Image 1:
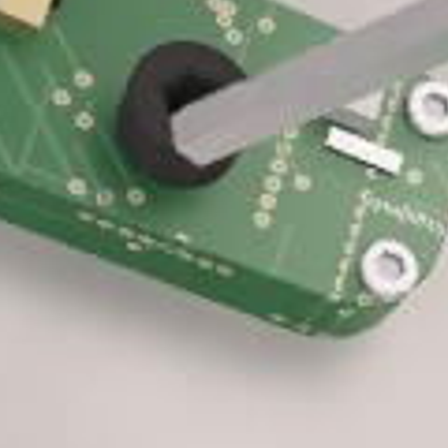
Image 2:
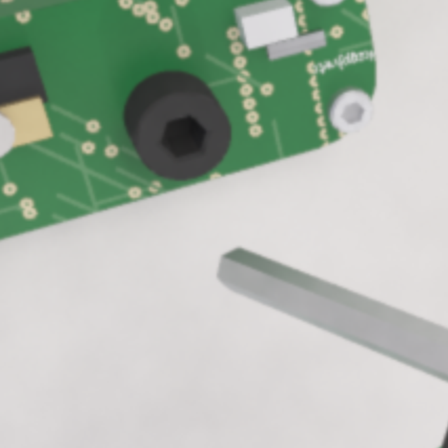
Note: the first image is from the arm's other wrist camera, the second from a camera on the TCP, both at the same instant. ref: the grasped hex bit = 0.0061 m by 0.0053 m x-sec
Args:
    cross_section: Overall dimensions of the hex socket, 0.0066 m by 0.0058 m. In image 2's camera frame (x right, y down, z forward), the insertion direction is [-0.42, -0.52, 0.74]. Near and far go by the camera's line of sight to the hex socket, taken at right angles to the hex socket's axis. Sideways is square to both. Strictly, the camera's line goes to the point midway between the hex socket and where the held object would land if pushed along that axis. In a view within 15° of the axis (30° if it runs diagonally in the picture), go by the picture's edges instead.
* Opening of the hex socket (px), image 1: [194, 99]
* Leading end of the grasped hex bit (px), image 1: [193, 136]
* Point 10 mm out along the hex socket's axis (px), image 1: [215, 58]
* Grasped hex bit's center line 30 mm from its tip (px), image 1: [405, 43]
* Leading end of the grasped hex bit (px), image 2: [232, 267]
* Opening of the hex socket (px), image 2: [184, 138]
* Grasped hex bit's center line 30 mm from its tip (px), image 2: [382, 328]
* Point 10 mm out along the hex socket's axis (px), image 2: [202, 169]
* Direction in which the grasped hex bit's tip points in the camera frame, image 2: [-0.75, -0.28, 0.60]
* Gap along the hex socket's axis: 16.6 mm
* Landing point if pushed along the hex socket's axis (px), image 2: [202, 212]
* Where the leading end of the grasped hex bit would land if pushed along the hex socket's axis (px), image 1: [159, 199]
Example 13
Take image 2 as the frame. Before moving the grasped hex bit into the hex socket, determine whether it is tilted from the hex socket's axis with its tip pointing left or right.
Left
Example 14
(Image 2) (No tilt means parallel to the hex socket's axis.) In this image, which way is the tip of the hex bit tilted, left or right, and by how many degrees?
Left, 25 degrees
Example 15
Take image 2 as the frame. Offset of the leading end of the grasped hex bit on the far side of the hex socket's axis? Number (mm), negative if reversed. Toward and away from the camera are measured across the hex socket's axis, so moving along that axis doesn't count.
11.7
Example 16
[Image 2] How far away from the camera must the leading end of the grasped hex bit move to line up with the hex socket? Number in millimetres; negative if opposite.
-11.7
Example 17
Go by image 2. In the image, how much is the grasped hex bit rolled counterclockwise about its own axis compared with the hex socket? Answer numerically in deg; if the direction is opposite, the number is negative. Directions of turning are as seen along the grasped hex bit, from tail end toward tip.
-2
